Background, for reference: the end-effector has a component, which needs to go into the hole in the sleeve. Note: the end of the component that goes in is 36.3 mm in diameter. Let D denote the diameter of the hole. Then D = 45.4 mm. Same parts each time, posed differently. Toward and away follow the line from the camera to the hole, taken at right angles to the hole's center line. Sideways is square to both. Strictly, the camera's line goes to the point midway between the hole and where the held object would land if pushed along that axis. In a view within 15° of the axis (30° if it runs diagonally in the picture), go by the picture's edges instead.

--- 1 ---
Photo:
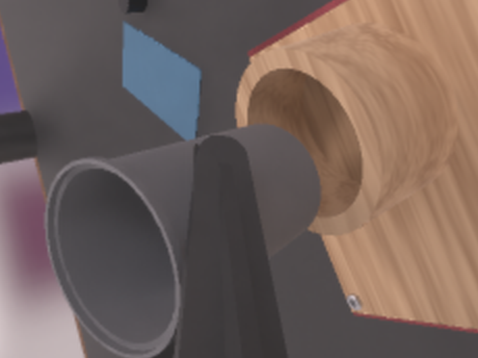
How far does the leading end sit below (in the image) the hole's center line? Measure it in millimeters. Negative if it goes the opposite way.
6.0
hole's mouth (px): [298, 144]
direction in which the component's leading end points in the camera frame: [0.64, -0.17, 0.75]

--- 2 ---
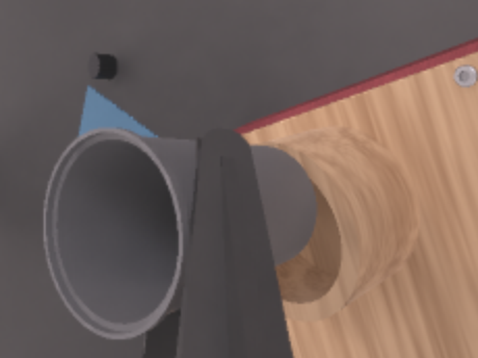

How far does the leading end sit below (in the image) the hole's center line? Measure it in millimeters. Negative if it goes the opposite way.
-9.5
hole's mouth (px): [279, 231]
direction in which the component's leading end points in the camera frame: [0.62, 0.04, 0.78]

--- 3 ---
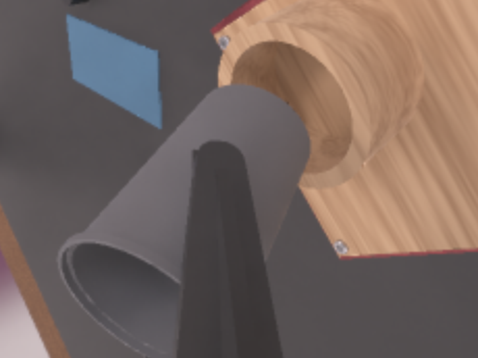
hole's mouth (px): [286, 109]
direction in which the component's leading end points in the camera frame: [0.45, -0.58, 0.68]

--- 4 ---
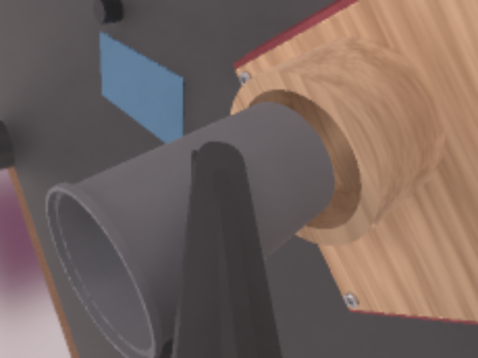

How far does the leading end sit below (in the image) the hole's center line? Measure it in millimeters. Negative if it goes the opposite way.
-2.2
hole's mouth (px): [295, 160]
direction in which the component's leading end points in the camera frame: [0.75, -0.36, 0.55]

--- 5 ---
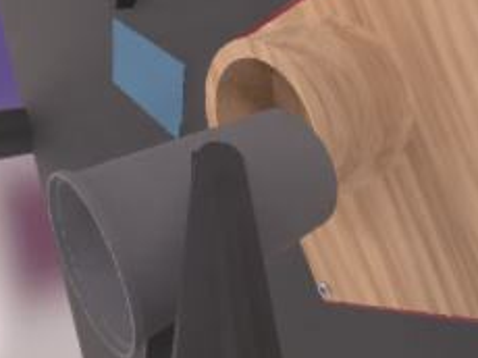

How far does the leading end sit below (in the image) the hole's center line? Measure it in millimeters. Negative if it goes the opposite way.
13.3
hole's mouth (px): [260, 131]
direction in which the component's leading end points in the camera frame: [0.81, -0.29, 0.51]

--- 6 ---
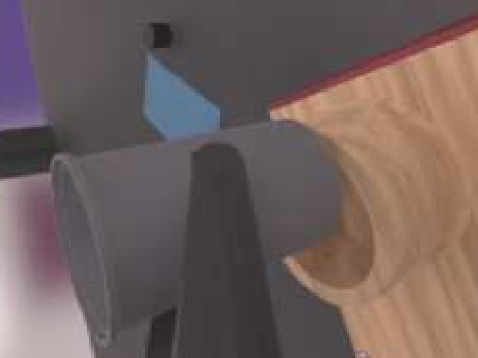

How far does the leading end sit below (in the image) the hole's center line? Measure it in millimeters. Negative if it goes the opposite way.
-11.3
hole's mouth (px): [313, 216]
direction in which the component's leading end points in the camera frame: [0.88, -0.19, 0.44]

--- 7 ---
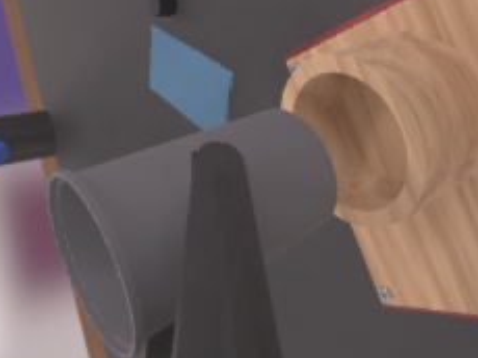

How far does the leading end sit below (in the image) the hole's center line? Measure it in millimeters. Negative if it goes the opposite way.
0.0
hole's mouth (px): [343, 142]
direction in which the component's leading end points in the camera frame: [0.81, -0.29, 0.51]

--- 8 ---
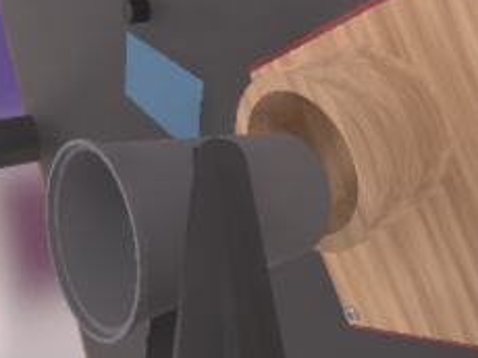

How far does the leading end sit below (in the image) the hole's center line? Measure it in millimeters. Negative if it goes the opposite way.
5.7
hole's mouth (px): [296, 163]
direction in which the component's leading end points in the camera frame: [0.78, -0.07, 0.63]
